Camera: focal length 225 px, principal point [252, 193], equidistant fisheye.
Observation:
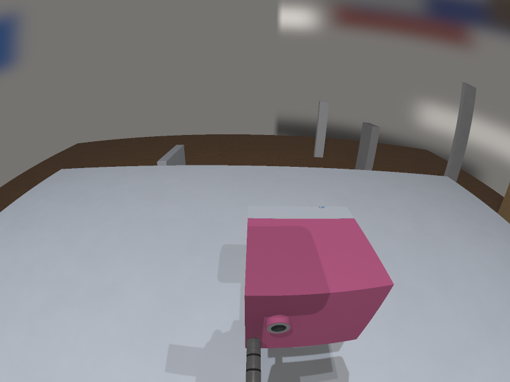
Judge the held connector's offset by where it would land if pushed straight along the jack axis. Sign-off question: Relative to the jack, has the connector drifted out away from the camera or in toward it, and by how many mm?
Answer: Out away from the camera, 8.2 mm

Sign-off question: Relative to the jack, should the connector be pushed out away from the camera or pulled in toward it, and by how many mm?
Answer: In toward the camera, 8.2 mm

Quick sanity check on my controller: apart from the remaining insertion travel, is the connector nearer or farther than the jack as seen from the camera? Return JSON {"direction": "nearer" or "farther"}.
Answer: {"direction": "farther"}

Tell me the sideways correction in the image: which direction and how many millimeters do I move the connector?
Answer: Right, 11.6 mm

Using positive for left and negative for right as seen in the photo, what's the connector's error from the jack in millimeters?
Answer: +11.6 mm

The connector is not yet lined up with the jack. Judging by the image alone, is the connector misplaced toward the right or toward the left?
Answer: Toward the left
